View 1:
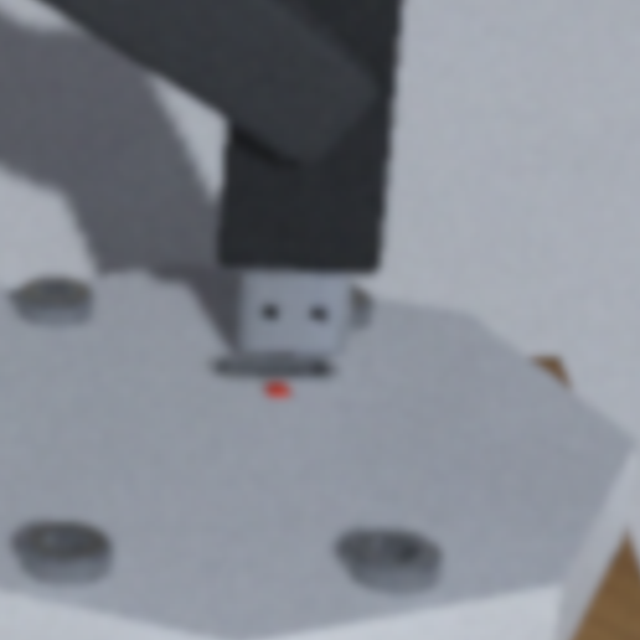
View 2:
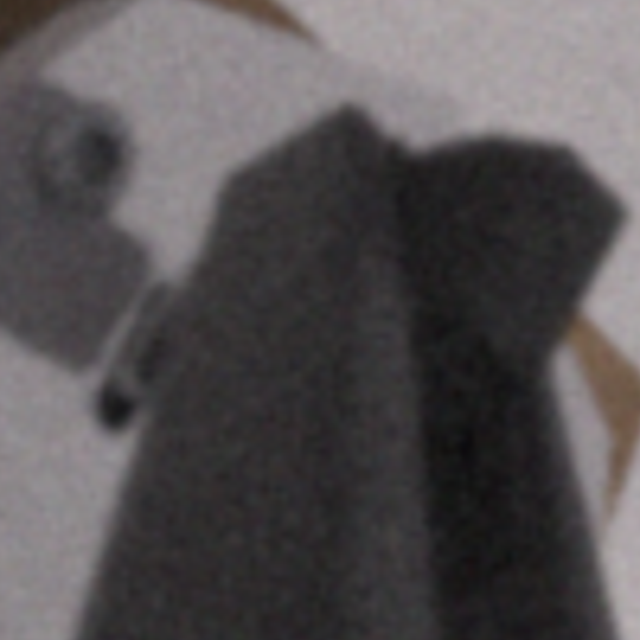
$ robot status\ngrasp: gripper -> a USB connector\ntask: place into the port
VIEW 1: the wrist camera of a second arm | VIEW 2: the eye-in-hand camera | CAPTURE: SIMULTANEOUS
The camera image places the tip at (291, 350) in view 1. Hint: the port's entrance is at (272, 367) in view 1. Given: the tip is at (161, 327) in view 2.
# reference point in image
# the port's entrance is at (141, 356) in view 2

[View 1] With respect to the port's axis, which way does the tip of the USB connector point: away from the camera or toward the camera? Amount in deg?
8° toward
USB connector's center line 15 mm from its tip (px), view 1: (305, 158)
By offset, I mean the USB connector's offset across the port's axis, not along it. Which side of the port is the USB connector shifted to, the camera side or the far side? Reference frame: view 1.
The far side, 1 mm.
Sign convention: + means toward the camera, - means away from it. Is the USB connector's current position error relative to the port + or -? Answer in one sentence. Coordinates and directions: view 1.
The error is -.
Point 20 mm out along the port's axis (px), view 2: (380, 357)
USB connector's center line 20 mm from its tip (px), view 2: (365, 292)
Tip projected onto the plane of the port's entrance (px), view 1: (290, 365)
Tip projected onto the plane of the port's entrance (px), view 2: (148, 327)
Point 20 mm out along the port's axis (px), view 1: (294, 120)
